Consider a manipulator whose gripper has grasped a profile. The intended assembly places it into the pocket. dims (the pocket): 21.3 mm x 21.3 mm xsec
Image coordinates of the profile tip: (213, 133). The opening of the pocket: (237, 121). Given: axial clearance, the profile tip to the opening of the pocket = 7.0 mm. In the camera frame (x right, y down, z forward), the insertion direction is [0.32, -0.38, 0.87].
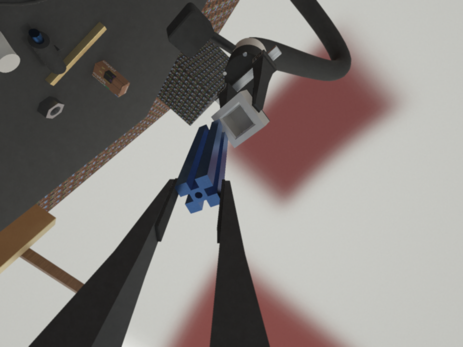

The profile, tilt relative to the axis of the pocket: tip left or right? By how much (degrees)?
left, 18 degrees

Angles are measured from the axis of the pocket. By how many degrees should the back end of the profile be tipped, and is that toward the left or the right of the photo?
18°, toward the left.

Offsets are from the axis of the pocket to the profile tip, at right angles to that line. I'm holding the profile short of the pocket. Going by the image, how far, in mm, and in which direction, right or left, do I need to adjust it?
19.9 mm, right

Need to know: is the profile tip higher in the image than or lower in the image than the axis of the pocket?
lower

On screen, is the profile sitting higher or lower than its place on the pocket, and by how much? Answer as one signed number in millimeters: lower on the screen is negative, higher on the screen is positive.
-10.5 mm

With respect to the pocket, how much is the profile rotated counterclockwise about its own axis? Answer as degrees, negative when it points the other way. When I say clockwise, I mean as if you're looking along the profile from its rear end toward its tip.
-18

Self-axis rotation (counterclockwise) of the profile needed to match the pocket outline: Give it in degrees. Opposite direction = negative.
18

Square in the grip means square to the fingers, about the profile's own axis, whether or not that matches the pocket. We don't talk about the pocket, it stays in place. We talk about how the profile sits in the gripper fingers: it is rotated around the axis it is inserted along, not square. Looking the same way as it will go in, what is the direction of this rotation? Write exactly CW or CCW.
CCW

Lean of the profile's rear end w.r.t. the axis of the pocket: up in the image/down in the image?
down

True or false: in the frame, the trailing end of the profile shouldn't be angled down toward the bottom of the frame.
True
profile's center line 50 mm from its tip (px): (208, 156)
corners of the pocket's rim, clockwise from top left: (221, 118), (238, 104), (253, 124), (235, 137)
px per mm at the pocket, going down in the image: 1.1
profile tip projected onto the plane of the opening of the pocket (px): (216, 131)
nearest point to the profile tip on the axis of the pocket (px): (234, 123)
